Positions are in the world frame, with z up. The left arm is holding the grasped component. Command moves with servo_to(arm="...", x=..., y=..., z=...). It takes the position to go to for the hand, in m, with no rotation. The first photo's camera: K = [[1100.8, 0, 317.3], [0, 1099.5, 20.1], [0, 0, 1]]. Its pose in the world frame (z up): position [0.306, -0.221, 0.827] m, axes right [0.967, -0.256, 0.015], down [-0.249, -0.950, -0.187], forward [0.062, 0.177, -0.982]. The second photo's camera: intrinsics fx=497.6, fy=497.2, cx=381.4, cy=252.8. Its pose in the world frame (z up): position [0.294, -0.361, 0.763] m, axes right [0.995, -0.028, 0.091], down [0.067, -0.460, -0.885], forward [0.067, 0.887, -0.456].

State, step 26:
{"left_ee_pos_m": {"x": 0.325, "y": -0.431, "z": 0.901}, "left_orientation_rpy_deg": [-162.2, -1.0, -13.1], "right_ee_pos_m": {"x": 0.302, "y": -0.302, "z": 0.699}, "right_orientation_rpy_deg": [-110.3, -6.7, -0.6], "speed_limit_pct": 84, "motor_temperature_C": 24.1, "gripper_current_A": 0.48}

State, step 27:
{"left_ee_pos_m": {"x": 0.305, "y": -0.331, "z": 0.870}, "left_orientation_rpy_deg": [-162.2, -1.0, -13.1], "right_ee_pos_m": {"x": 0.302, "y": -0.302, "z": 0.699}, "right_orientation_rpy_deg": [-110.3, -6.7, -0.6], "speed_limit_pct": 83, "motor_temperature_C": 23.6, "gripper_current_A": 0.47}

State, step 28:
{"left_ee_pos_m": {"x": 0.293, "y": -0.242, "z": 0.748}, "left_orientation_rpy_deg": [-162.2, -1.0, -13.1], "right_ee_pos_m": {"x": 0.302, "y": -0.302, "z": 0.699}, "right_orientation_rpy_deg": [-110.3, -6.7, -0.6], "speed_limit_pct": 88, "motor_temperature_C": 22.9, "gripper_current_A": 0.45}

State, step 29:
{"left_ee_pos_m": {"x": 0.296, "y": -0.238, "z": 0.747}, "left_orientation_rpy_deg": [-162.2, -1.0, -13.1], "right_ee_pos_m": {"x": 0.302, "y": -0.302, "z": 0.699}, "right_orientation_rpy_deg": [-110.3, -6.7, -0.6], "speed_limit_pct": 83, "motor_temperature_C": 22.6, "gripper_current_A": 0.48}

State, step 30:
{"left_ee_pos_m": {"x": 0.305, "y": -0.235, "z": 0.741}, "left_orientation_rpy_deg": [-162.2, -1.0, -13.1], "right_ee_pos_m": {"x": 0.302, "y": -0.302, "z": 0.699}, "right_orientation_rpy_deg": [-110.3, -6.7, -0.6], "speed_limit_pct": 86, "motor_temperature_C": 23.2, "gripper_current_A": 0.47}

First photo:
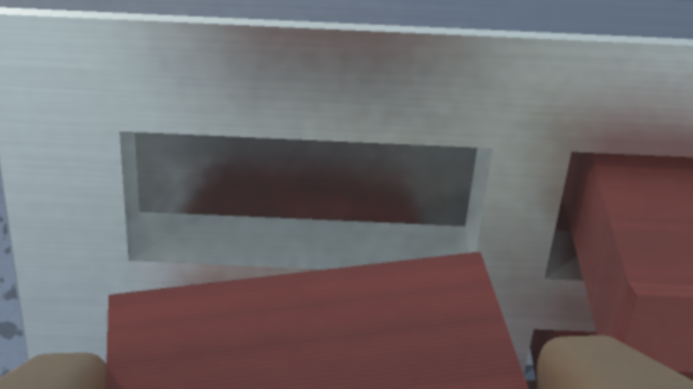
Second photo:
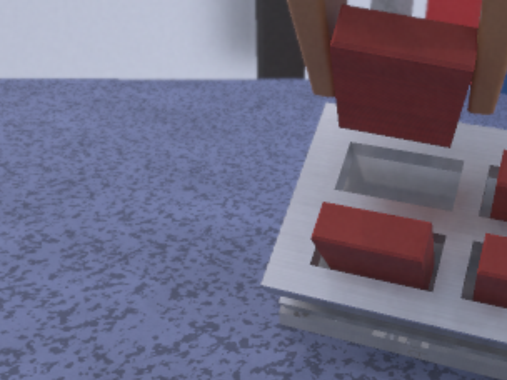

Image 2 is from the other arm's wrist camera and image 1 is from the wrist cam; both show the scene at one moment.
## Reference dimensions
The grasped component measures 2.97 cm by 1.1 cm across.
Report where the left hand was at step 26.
{"x": 0.325, "y": -0.431, "z": 0.901}
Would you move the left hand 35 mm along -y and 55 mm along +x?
servo_to(arm="left", x=0.360, y=-0.270, z=0.741)
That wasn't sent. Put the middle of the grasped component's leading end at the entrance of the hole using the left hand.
servo_to(arm="left", x=0.308, y=-0.226, z=0.723)
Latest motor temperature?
23.2 C
